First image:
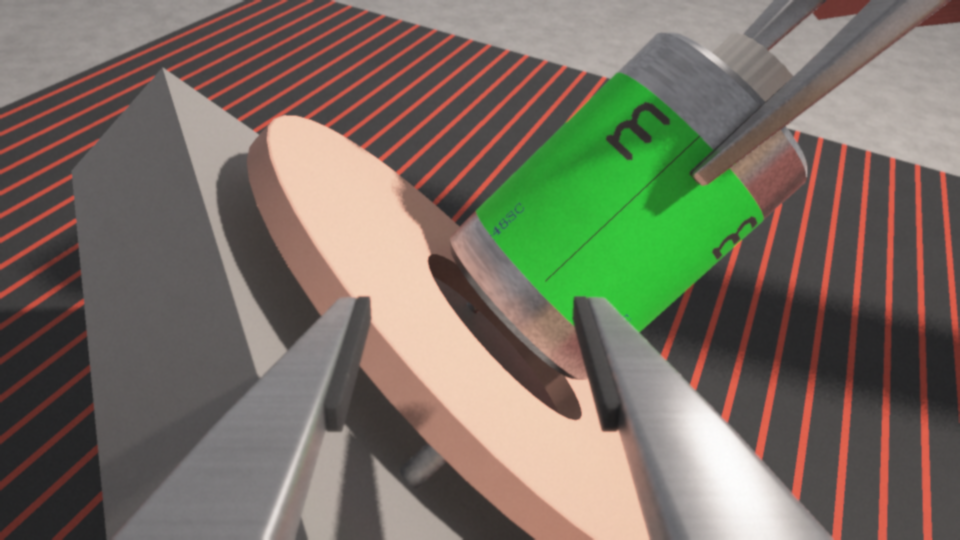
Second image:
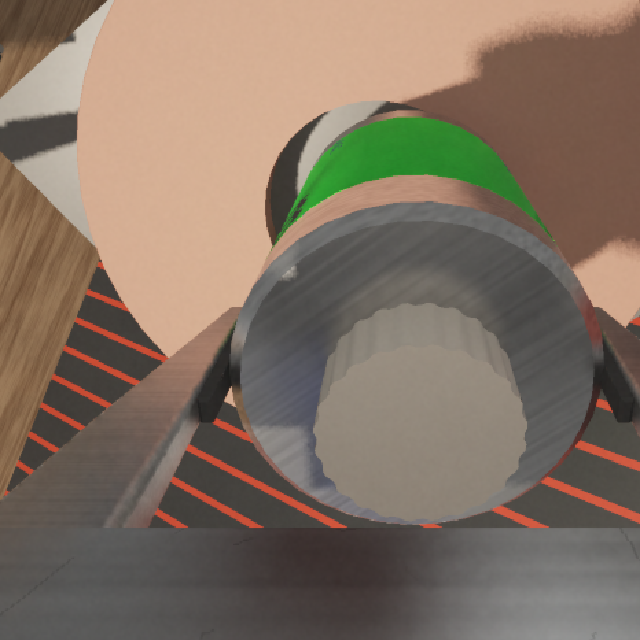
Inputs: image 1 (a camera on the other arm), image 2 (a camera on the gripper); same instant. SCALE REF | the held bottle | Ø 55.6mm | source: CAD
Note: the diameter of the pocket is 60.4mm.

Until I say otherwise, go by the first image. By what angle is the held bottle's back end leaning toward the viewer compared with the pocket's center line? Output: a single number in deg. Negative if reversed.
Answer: -1

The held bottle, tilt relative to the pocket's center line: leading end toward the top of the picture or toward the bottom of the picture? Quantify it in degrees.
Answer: 0°

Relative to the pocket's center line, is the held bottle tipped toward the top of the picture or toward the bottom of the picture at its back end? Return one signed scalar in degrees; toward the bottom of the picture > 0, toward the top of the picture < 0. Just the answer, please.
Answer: 0

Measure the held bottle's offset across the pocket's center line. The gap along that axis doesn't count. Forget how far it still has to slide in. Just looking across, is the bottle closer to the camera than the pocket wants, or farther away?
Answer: farther away

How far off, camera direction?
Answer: 8 mm too far from the camera.
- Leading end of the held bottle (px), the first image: (514, 310)
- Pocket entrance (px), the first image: (506, 333)
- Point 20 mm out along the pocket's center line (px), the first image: (559, 284)
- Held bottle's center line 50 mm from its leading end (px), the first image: (645, 186)
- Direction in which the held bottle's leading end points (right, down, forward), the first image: [-0.71, 0.69, 0.16]
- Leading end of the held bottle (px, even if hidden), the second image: (409, 217)
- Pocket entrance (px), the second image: (378, 216)
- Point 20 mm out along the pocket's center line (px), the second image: (375, 242)
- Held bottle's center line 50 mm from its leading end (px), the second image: (413, 298)
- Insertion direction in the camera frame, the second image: [-0.01, -0.40, 0.92]
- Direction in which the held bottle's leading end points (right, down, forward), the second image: [-0.02, -0.40, 0.92]
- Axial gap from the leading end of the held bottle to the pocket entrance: 5 mm
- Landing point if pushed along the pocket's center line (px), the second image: (409, 212)
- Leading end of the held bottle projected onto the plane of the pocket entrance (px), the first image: (502, 321)
